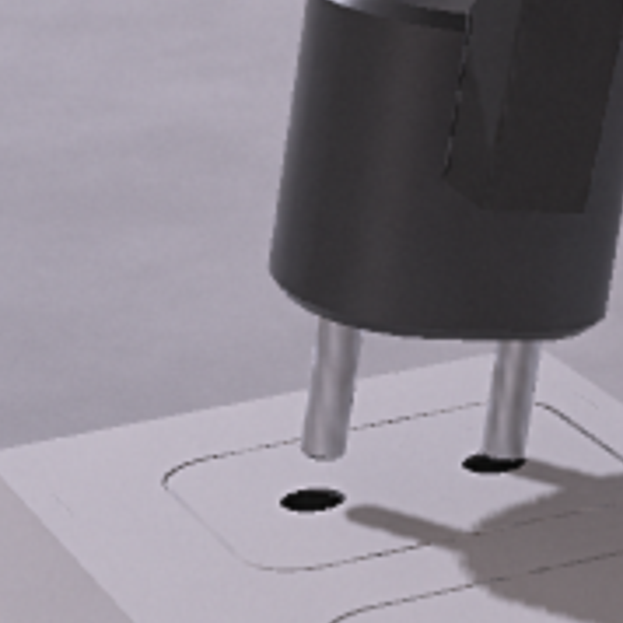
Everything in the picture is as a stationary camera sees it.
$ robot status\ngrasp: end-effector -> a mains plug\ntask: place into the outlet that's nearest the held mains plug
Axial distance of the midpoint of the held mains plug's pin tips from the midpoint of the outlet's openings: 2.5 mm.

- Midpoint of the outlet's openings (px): (404,481)
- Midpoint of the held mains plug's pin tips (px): (412,455)
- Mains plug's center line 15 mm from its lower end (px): (435,308)
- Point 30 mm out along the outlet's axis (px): (383,185)
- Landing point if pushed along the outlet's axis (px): (414,479)

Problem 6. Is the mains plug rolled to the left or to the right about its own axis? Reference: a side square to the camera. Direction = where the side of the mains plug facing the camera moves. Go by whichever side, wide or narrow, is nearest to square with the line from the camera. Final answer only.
Right

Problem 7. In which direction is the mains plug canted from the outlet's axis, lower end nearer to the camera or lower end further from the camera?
Nearer

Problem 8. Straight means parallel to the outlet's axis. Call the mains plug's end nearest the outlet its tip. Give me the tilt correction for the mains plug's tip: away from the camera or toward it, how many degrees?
Away from the camera, 2°

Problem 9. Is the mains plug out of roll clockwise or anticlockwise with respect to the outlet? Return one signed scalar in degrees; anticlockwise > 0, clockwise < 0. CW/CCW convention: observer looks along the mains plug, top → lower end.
0

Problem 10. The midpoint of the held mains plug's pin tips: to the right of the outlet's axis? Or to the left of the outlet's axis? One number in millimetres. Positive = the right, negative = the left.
1.0
